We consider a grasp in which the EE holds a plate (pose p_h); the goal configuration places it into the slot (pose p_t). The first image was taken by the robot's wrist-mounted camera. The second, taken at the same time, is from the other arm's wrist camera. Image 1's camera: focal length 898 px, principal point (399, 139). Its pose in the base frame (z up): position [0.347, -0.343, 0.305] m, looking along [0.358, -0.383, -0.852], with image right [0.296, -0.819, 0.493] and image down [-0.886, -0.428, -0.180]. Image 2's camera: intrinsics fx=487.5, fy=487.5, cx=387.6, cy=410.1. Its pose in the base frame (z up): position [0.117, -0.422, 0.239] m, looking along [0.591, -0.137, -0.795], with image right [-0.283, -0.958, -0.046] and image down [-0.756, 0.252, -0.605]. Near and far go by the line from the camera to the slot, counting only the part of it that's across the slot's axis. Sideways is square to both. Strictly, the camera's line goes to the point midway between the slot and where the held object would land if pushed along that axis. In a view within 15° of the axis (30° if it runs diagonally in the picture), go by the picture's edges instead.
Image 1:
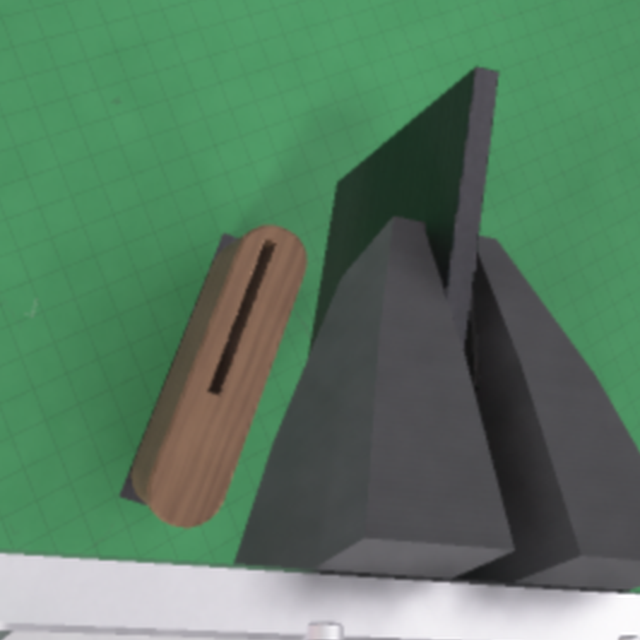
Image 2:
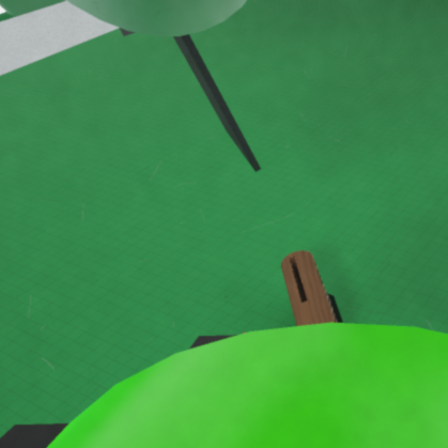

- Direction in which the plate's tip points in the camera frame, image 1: [-0.25, 0.20, 0.95]
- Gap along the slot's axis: 83.1 mm
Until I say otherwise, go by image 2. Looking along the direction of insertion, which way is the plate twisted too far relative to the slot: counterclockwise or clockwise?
counterclockwise
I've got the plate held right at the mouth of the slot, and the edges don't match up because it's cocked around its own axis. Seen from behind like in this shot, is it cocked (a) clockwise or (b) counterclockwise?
b
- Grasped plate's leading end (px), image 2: (243, 149)
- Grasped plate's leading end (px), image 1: (325, 290)
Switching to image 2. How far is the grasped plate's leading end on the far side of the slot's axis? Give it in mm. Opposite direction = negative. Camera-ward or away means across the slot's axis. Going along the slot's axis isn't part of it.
-0.1
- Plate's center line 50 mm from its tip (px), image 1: (379, 277)
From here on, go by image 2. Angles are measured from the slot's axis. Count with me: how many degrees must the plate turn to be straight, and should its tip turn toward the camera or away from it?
4.4 degrees, toward the camera.
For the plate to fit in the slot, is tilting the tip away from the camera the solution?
No
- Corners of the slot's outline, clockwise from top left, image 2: (288, 257), (293, 256), (307, 300), (301, 302)
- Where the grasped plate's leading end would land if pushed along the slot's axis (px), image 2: (297, 278)
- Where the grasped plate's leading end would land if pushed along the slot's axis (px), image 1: (243, 314)
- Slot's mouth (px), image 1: (243, 314)
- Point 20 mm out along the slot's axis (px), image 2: (286, 252)
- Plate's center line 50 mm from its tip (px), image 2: (182, 39)
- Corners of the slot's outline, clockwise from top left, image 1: (265, 238), (276, 242), (219, 395), (207, 391)
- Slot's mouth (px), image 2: (297, 278)
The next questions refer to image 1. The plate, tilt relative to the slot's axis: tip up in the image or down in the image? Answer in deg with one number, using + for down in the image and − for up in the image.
-2.7
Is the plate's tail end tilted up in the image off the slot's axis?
No
